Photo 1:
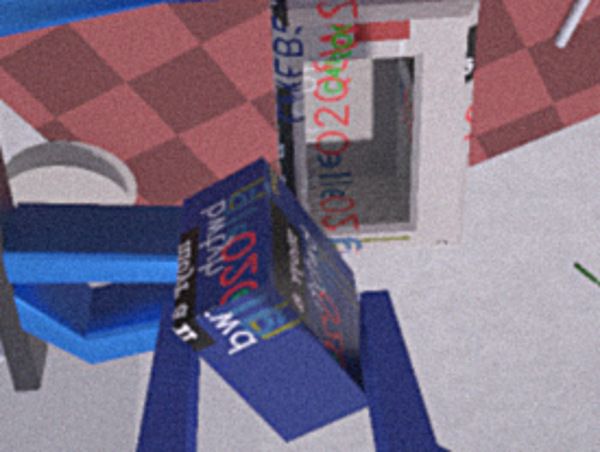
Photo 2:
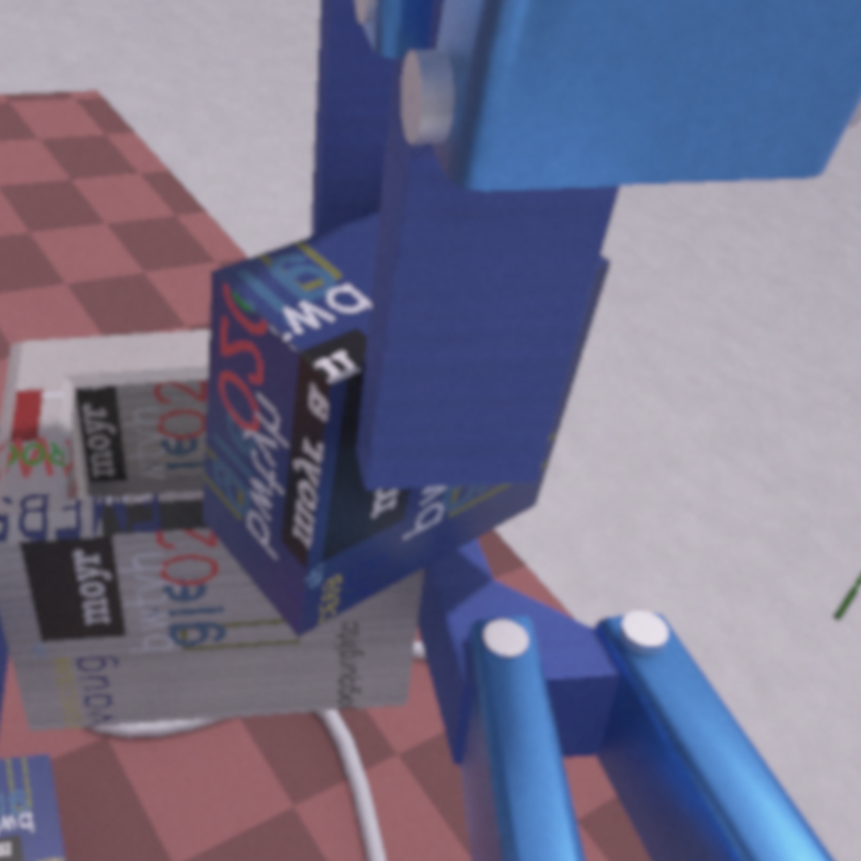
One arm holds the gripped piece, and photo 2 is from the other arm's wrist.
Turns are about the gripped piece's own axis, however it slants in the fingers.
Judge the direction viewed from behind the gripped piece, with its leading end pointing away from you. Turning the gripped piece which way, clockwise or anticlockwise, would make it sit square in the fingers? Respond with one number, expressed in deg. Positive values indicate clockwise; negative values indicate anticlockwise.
30
